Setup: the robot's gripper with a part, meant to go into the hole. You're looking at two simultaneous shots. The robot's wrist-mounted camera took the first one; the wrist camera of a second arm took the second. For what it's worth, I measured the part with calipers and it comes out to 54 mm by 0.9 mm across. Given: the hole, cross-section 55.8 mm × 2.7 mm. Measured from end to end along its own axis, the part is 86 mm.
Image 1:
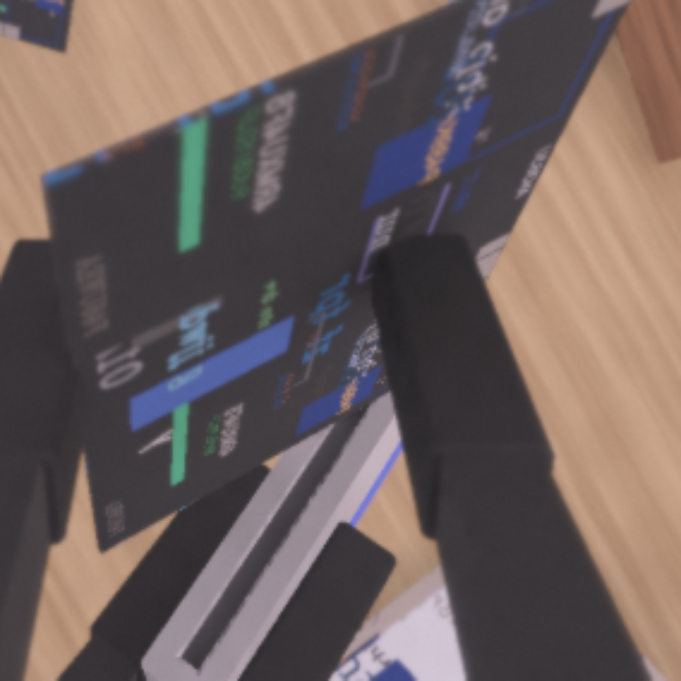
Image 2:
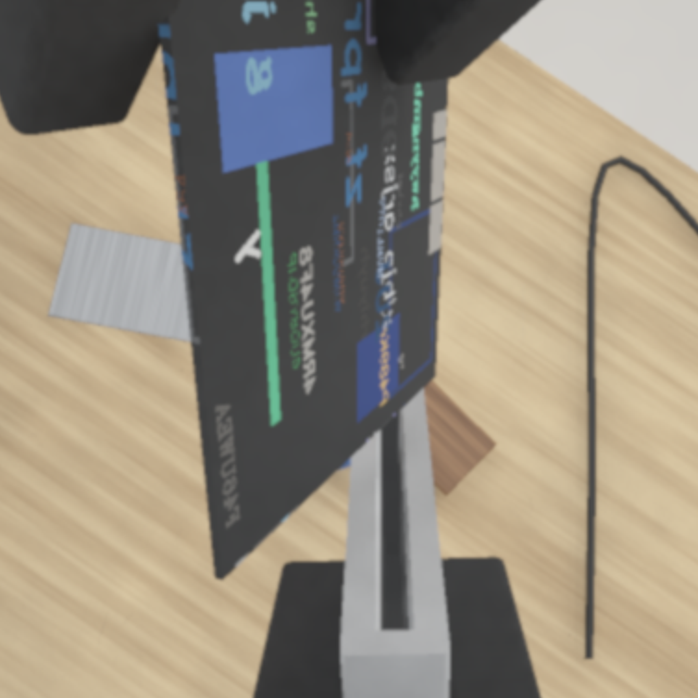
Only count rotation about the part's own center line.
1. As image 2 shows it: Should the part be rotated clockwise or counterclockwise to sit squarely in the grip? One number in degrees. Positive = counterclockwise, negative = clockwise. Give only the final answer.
-29
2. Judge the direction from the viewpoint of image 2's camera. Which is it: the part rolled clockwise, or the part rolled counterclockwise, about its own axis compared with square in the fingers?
counterclockwise
